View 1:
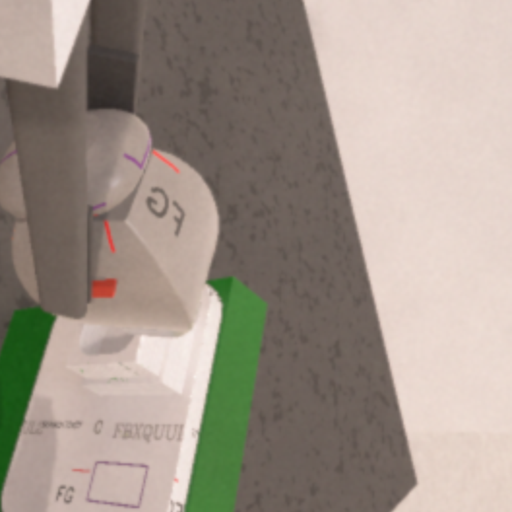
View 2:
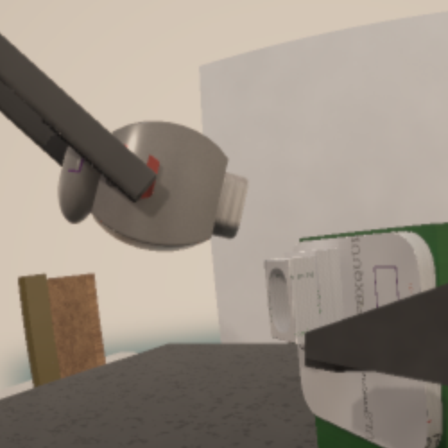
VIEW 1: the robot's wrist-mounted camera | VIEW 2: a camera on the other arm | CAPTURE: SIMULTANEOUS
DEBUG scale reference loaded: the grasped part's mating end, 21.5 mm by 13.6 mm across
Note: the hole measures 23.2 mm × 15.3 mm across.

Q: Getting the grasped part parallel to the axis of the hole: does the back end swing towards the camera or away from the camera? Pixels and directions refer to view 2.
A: Towards

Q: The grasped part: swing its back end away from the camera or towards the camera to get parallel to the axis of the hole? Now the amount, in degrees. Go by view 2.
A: Towards, 8.3 degrees

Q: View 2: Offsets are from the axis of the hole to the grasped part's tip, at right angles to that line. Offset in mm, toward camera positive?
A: 5.0 mm

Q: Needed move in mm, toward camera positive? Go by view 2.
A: -5.0 mm

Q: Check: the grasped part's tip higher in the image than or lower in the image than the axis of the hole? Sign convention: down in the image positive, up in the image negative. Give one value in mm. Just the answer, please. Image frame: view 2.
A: -33.0

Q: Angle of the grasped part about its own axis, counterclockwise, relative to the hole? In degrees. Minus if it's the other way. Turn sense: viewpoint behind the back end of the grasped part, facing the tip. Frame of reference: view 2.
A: 0.9

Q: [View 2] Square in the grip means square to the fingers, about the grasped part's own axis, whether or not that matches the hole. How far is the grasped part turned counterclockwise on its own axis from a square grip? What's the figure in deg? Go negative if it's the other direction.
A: -0.3

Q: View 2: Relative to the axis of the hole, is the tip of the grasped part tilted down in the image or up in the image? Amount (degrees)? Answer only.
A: Down, 17.6 degrees
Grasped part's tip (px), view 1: (159, 314)
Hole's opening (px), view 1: (107, 330)
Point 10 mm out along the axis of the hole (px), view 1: (84, 315)
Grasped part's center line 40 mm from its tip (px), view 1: (96, 207)
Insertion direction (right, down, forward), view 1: [0.68, 0.49, 0.54]
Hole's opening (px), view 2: (279, 300)
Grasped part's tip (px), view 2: (239, 208)
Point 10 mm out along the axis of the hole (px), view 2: (253, 304)
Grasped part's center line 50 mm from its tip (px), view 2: (93, 175)
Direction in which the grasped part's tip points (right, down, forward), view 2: [0.91, 0.18, 0.37]
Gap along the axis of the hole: 13.7 mm
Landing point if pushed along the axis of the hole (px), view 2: (276, 206)
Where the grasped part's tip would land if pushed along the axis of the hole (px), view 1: (192, 337)

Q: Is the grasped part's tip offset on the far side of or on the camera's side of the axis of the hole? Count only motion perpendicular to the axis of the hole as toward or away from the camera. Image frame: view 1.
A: Camera's side

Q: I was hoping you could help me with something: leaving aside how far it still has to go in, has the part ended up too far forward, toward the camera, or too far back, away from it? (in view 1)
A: forward
